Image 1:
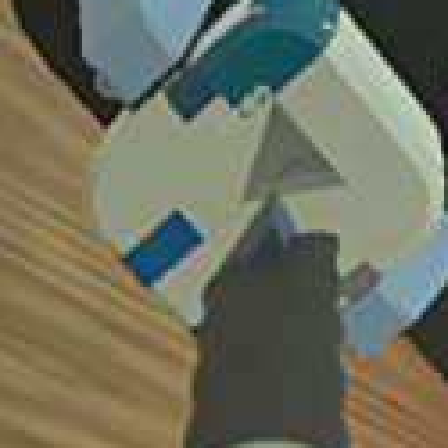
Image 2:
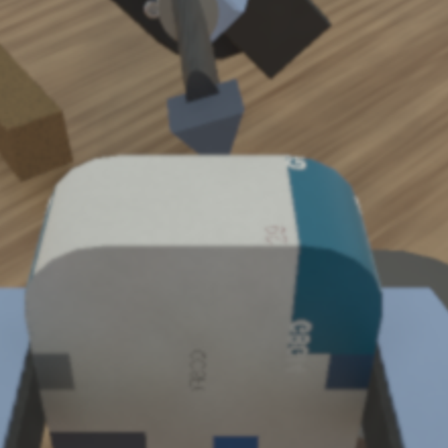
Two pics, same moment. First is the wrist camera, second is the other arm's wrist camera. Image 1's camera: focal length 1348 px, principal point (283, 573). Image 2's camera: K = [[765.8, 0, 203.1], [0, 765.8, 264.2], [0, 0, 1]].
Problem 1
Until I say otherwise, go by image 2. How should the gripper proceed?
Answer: Tilt the gripped piece's rear end 5 degrees right, pivoting on its tip. Roll it 16 degrees counterclockwise, as seen from its rear end. Then push it straight in.
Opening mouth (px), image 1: (287, 163)
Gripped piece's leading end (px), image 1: (271, 240)
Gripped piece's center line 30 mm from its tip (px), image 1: (264, 397)
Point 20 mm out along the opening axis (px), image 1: (274, 225)
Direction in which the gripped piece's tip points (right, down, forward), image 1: [0.01, -0.63, 0.78]
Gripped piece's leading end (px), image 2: (213, 140)
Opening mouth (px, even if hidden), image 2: (217, 245)
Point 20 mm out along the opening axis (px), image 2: (215, 151)
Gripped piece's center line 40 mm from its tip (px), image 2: (190, 22)
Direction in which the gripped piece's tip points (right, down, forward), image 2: [0.09, 0.64, -0.76]
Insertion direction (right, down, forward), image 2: [0.00, 0.64, -0.76]
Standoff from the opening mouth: 23 mm
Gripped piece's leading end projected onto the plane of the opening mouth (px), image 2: (215, 247)
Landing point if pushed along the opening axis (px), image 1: (287, 166)
